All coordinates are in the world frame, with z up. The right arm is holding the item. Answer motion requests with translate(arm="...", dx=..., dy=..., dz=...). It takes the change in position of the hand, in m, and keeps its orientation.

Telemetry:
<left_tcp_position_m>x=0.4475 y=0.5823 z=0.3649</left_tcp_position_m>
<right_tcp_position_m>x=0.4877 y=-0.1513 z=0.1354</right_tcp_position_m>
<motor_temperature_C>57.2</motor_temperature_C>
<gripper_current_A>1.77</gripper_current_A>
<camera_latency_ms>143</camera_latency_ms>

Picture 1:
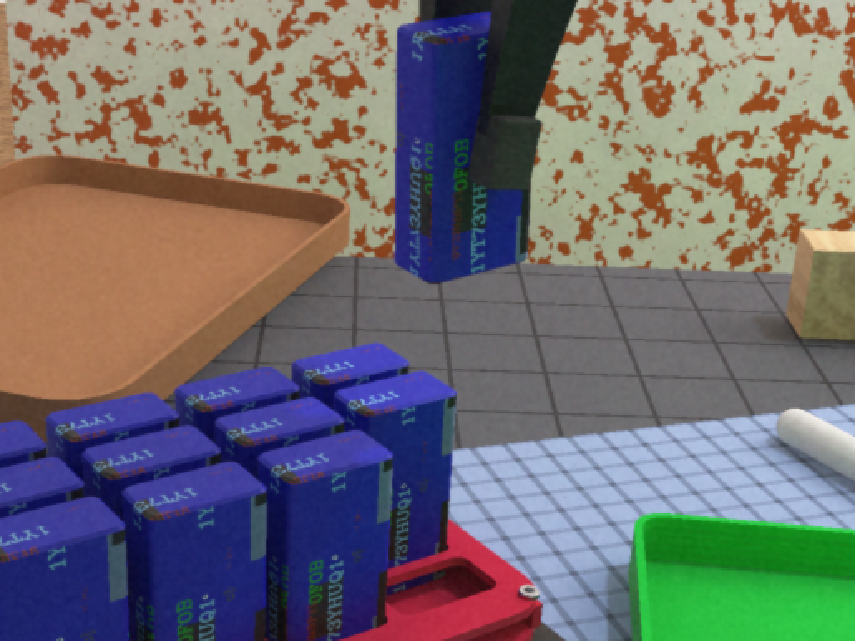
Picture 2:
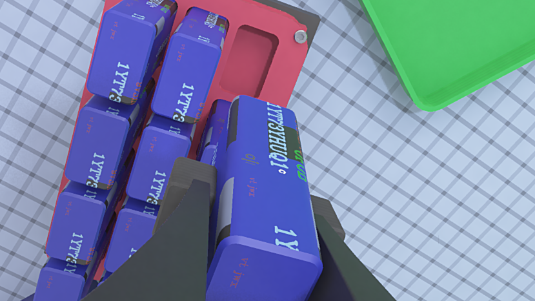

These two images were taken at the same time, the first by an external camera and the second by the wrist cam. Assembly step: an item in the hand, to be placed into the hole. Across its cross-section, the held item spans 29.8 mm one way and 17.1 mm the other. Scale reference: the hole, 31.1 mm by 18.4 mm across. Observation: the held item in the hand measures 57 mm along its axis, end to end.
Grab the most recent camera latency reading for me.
143 ms
